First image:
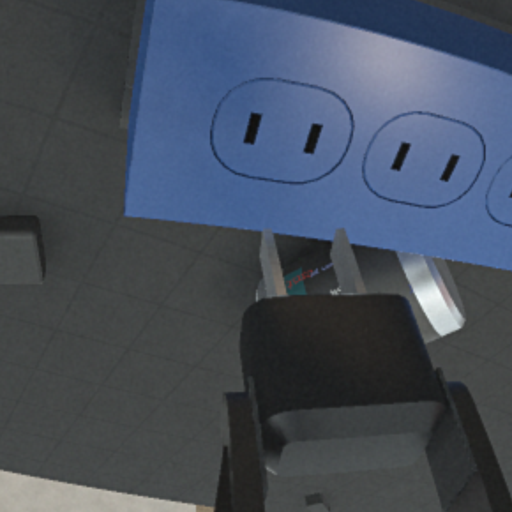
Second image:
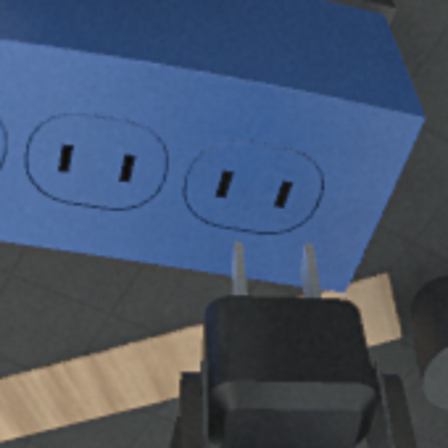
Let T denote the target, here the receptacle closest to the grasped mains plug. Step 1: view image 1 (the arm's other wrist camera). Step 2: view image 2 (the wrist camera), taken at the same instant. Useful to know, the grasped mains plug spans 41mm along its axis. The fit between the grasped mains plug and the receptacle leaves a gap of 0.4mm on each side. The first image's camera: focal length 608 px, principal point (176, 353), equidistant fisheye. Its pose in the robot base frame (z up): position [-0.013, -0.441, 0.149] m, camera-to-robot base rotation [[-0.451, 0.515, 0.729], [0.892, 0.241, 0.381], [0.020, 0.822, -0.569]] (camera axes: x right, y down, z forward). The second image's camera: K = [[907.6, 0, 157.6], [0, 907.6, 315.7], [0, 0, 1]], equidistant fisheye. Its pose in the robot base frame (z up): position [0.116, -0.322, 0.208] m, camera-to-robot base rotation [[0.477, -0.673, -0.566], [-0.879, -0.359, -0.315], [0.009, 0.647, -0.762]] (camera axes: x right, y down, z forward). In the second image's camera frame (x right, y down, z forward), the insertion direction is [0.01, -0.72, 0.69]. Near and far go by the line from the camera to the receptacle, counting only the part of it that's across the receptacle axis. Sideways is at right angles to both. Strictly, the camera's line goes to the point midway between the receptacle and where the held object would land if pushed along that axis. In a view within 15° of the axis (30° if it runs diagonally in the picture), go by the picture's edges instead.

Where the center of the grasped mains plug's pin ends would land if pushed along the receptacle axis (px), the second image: (261, 166)
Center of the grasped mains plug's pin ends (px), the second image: (271, 255)
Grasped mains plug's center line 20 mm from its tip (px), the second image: (280, 332)
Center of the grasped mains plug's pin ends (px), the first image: (301, 240)
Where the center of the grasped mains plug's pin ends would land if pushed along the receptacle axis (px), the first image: (276, 159)
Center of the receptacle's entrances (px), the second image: (254, 189)

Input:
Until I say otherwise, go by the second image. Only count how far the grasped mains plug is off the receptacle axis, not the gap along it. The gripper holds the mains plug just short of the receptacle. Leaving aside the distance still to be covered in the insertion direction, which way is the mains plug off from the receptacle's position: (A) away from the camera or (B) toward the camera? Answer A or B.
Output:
B

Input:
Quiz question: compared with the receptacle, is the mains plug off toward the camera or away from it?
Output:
Toward it

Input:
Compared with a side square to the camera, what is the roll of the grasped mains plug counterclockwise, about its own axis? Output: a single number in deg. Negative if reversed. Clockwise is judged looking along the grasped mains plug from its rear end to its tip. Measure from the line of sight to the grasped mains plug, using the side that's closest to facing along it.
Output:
-11

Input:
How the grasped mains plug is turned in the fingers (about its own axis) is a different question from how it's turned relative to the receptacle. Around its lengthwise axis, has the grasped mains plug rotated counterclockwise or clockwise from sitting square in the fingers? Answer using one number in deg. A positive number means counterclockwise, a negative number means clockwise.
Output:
0
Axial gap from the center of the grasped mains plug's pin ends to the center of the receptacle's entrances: 26.9 mm
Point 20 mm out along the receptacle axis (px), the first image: (303, 188)
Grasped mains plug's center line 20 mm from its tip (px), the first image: (325, 330)
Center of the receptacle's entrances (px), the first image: (283, 133)
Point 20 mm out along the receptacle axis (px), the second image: (260, 254)

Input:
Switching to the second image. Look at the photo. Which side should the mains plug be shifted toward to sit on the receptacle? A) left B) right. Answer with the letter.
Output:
A

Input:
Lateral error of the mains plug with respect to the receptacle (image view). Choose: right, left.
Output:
Right
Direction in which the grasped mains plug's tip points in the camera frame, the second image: [0.02, -0.68, 0.73]
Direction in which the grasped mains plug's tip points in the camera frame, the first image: [-0.05, -0.79, 0.61]

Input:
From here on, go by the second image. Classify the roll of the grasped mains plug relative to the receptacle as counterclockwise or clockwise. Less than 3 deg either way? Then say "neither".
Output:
Counterclockwise

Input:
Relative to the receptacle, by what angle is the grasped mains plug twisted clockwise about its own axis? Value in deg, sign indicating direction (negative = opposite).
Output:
-10

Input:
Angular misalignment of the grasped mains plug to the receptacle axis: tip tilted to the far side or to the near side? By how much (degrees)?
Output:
Far side, 3 deg

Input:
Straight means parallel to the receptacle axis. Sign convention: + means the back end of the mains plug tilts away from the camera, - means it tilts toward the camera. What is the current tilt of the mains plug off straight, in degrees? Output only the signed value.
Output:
-3

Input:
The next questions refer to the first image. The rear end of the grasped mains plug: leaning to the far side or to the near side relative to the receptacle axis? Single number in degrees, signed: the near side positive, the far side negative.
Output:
-3

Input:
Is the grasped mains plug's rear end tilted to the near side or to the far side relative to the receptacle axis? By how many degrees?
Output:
Far side, 3 deg
